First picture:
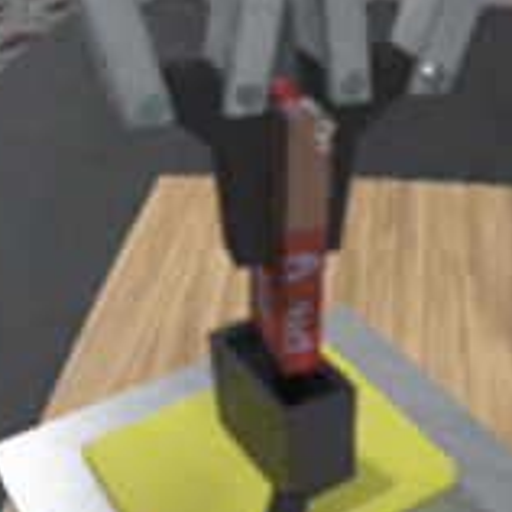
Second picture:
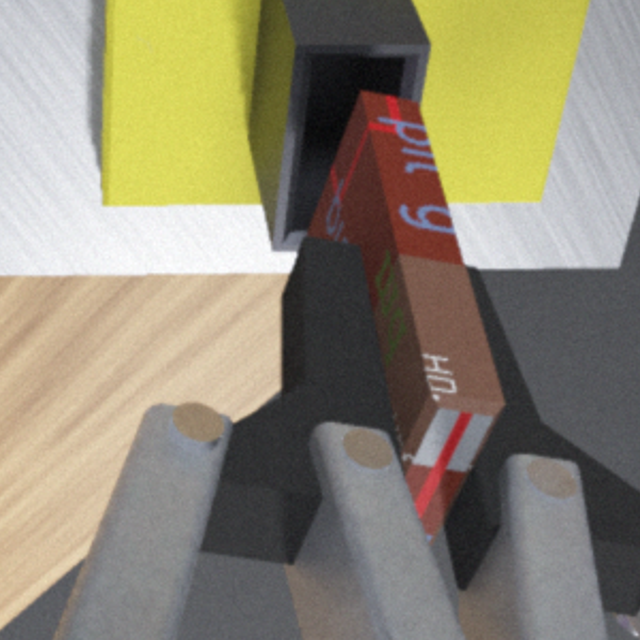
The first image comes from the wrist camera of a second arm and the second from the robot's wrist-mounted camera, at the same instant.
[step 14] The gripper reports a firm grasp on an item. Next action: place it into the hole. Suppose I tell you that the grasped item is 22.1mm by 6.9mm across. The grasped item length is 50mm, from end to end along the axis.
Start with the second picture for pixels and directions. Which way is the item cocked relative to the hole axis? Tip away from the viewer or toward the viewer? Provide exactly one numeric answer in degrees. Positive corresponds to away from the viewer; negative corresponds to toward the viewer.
1
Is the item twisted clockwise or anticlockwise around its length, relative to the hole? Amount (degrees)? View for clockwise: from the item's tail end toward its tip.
Clockwise, 11 degrees
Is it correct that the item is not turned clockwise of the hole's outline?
No
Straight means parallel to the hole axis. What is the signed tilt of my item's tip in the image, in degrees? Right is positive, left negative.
3°
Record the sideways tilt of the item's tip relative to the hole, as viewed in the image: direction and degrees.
Right, 3°
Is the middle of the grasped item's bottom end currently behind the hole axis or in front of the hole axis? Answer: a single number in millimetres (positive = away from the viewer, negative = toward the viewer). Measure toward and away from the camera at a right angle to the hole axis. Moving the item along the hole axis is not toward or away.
-1.9
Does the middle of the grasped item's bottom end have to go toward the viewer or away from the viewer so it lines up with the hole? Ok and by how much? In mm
Away, 1.9 mm
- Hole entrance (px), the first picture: (278, 357)
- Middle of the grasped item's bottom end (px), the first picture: (282, 340)
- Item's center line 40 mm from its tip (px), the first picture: (285, 147)
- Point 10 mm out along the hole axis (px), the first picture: (276, 317)
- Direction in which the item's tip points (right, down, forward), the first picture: [-0.06, 0.73, 0.68]
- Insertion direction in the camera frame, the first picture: [-0.01, 0.70, 0.71]
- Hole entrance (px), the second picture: (348, 153)
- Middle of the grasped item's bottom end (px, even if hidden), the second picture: (359, 167)
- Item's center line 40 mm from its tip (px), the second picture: (411, 412)
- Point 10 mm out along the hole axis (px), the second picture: (363, 203)
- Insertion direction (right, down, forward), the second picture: [-0.07, -0.57, 0.82]
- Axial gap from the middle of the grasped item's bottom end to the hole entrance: 5.8 mm
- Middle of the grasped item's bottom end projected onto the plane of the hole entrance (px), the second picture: (350, 139)
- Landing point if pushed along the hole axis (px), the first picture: (284, 363)
